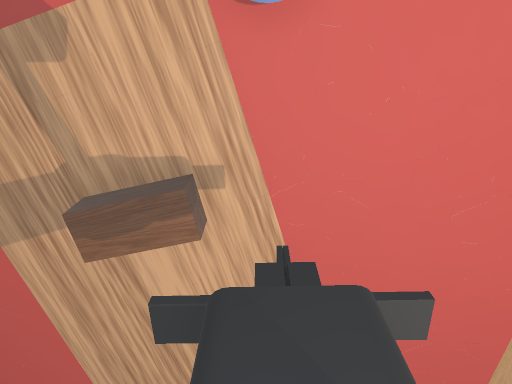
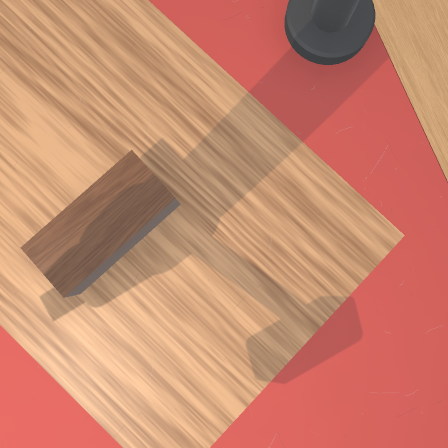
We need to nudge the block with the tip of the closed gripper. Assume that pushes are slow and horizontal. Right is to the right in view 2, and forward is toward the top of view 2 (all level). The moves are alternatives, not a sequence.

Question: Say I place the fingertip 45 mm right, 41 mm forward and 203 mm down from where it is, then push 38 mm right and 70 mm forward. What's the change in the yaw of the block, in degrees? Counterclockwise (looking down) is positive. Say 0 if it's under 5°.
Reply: 0

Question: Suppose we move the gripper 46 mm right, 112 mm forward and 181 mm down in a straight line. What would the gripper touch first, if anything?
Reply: The block

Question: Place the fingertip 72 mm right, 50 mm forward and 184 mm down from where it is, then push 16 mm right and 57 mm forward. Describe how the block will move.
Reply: It slides, and turns clockwise by about 10° (seen from above).
